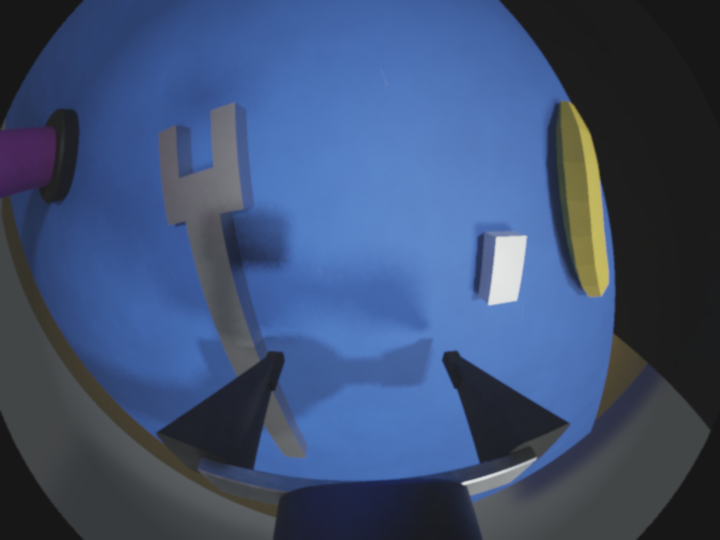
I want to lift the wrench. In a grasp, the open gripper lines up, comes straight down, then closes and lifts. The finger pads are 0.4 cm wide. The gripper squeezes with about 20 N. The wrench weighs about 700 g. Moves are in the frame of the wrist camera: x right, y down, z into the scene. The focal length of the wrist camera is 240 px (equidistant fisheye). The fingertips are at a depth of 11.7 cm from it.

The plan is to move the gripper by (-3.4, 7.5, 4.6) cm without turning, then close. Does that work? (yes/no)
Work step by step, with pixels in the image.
Open fingertips: (270, 416) and (373, 422)
Their height above the table: 0.3 cm
Way in: a finger hits the wrench at (268, 427).
Answer: no
